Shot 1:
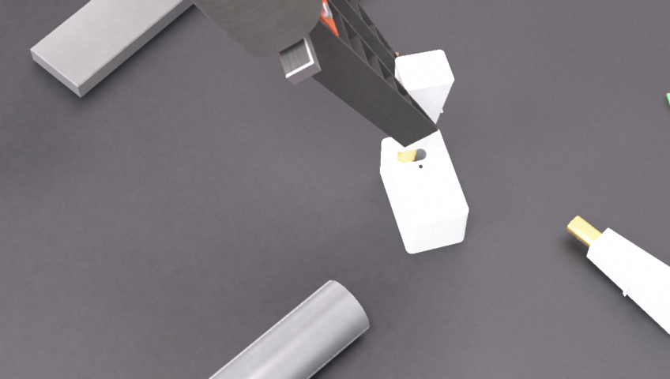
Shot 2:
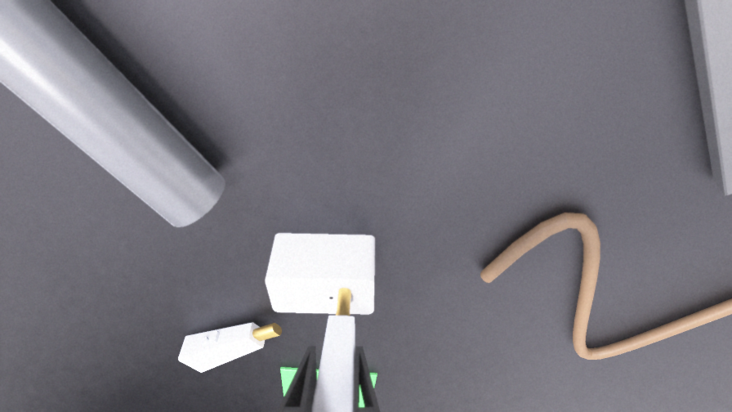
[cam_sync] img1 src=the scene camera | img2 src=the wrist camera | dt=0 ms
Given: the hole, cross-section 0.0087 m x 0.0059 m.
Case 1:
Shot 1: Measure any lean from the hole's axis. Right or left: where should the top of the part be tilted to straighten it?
left

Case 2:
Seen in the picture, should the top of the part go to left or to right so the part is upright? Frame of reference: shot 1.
left

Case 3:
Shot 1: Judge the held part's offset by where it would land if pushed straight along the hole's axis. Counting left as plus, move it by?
-4 mm

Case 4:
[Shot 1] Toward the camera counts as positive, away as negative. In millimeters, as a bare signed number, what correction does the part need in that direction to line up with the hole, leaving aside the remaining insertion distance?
-2

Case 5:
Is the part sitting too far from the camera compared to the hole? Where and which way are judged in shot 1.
No
